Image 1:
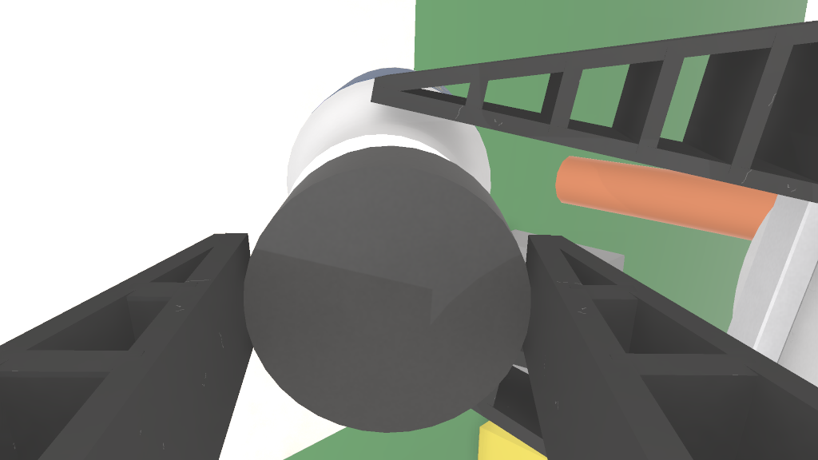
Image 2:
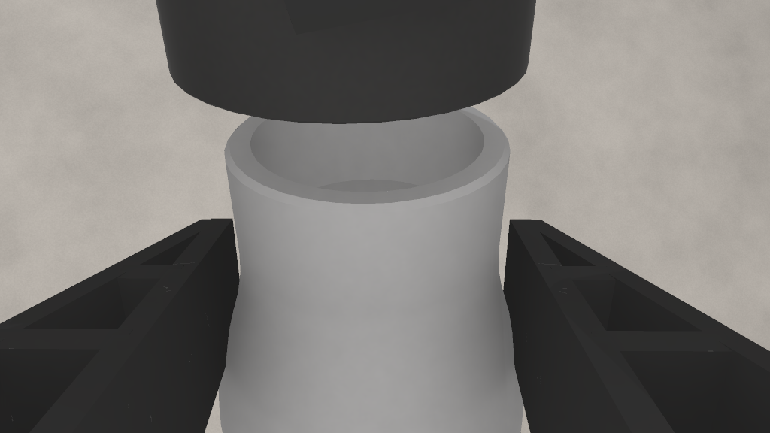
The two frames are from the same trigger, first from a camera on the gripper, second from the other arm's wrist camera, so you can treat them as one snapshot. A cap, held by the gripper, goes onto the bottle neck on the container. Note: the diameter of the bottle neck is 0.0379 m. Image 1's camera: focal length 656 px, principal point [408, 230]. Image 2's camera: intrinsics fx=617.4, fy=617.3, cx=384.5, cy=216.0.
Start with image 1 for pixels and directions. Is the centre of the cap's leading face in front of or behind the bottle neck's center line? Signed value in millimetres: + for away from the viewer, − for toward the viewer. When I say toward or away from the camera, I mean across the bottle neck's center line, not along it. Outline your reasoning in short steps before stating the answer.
Image 1: leading end at [390, 267], bottle neck at [382, 235]
Image 2: leading end at [351, 55], bottle neck at [367, 134]
Let g be the gap along the axis, d the offset away from image 1's camera, and s the offset to the right in image 1
s ≈ 2.1 mm
In image 1 it looks 5.2 mm out along the axis: 0.3 g + 0.95 d - 0.03 s = 5.2
In image 2 it looks 9.6 mm out along the axis: 0.91 g - 0.02 d - 0.41 s = 9.6
Solving: g = 11.5 mm, d = 1.9 mm
So: 1.9
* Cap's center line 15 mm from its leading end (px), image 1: [387, 300]
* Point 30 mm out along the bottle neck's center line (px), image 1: [373, 296]
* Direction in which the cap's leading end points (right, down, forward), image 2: [0.00, 0.85, 0.53]
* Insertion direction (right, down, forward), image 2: [0.00, 0.85, 0.53]
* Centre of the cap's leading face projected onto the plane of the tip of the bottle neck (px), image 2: [353, 142]
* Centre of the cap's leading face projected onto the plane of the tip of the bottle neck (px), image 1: [392, 246]
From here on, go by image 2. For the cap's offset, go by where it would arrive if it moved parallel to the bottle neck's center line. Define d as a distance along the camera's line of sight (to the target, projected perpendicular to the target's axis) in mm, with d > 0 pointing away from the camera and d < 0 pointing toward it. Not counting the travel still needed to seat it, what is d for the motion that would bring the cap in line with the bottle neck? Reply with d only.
2.2
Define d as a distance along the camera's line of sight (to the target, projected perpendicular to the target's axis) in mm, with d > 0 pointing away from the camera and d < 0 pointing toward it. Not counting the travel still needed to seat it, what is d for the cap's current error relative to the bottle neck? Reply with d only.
-2.2
